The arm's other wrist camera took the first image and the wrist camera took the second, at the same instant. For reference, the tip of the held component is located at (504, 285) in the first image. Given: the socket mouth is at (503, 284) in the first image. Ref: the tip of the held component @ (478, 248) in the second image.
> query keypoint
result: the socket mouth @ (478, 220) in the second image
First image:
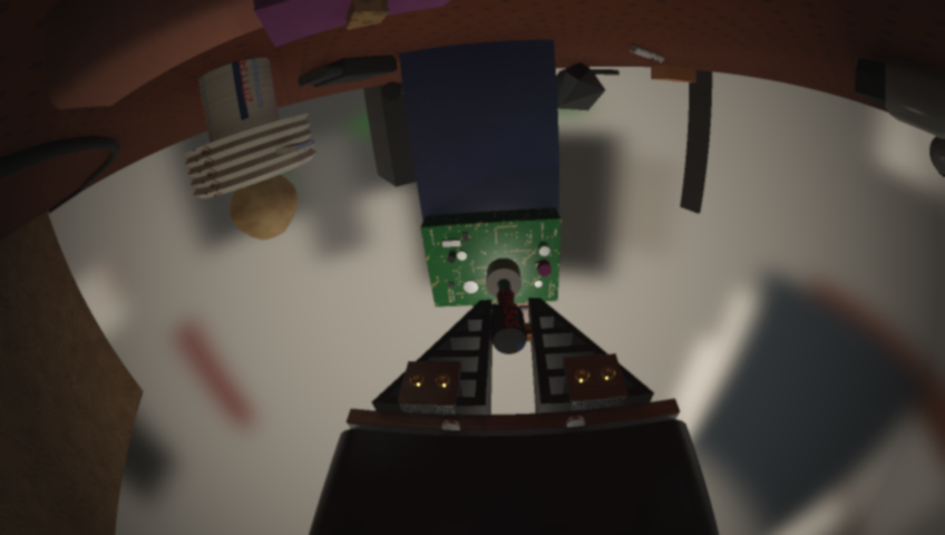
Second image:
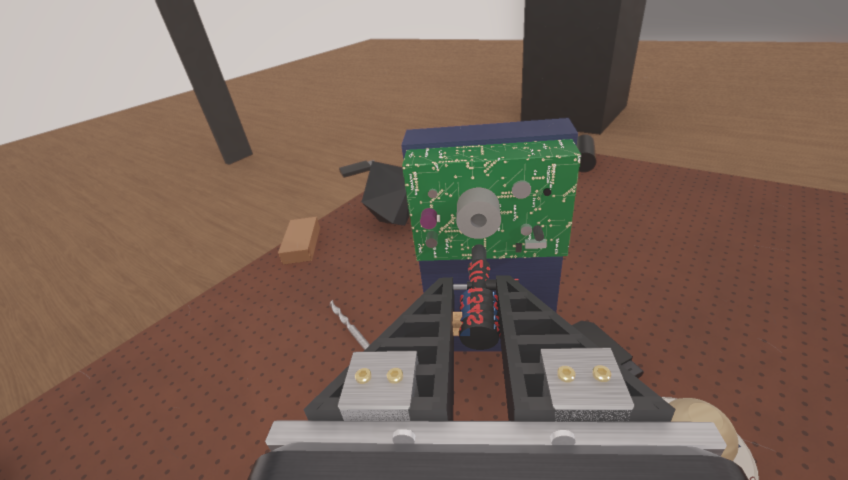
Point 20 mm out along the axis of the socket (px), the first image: (504, 307)
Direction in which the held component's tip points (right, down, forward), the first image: [0.04, -0.43, 0.90]
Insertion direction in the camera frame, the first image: [0.05, -0.50, 0.86]
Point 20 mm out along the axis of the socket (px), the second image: (479, 249)
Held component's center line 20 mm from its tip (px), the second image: (479, 285)
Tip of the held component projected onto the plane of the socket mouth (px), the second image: (478, 233)
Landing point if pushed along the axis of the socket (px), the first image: (503, 273)
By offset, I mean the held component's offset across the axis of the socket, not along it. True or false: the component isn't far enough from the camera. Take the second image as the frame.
False
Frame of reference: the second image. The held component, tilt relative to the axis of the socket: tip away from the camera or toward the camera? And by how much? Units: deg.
Toward, 4°
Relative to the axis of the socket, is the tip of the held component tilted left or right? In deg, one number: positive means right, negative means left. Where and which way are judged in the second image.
1
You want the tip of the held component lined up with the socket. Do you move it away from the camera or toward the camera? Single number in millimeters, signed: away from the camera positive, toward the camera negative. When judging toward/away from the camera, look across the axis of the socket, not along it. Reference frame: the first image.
6
